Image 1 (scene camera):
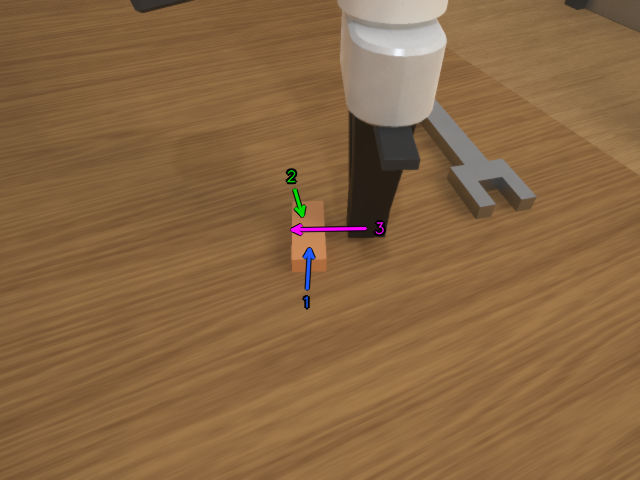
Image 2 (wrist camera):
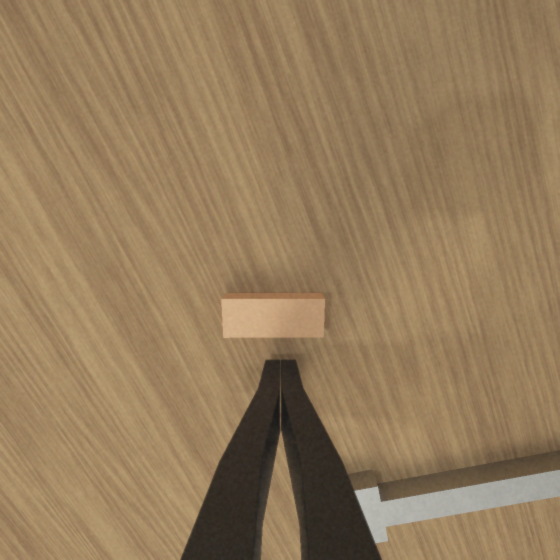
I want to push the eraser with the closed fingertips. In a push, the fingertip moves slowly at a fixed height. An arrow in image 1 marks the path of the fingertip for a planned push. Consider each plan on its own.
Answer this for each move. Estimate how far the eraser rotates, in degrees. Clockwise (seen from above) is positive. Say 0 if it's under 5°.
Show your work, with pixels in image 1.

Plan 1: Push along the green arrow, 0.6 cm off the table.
Center of mass: (308, 234)
Path: (294, 190) to (302, 215)
The line of the push goes through the center of mass.
That leaves almost no lever to turn it.
Answer: 0

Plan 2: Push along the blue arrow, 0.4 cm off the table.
Center of mass: (308, 234)
Path: (307, 288) to (309, 249)
Looking along the push, its line passes 0.1 cm right of the center of mass.
That leaves almost no lever to turn it.
Answer: 0
